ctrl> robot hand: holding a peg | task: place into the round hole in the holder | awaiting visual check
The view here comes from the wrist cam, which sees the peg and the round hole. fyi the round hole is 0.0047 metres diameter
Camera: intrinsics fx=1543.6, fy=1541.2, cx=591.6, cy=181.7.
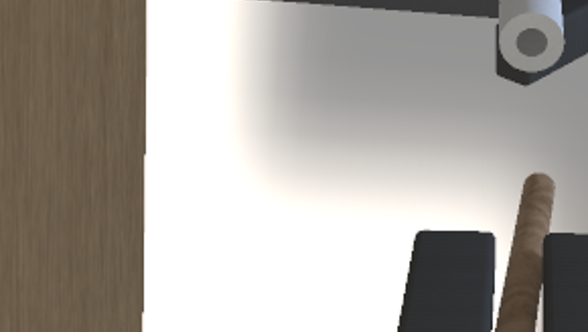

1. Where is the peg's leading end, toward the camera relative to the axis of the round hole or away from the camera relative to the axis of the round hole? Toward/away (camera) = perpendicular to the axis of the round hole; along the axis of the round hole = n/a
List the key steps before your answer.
Tip at (539, 186), round hole at (531, 42)
Gap along the axis ≈ 29.7 mm
Pushed straight in, it lands at (535, 87)
Its miss has a component of 45.2 px away from the camera
Scale that way ≈ 5.96 px/mm
Offset = 45.2 / 5.96 = 7.6 mm
Answer: Away
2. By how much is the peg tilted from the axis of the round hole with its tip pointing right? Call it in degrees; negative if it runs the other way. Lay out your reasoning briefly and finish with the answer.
Tip at (539, 186)
30 mm back along its center line: (524, 274)
If it were straight, that would be at (544, 313)
The difference has a component of 18.6 px left
At about 8.47 px/mm, that's 18.6 / 8.47 = 2.2 mm
Its rear end leans asin(2.2 / 30) = 4° that way, so its tip points right
Answer: 4
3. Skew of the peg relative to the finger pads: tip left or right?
Right
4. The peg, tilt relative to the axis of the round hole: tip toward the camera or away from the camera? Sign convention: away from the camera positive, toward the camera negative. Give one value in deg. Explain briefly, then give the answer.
Tip at (539, 186)
30 mm back along its center line: (524, 274)
If it were straight, that would be at (544, 313)
The difference has a component of 37.6 px toward the camera
At about 6.98 px/mm, that's 37.6 / 6.98 = 5.4 mm
Its rear end leans asin(5.4 / 30) = 10° that way, so its tip points away from the camera
Answer: 10
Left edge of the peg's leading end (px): (527, 186)
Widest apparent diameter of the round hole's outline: 31 px
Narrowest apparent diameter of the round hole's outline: 28 px
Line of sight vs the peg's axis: 21 deg
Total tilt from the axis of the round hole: 11 deg
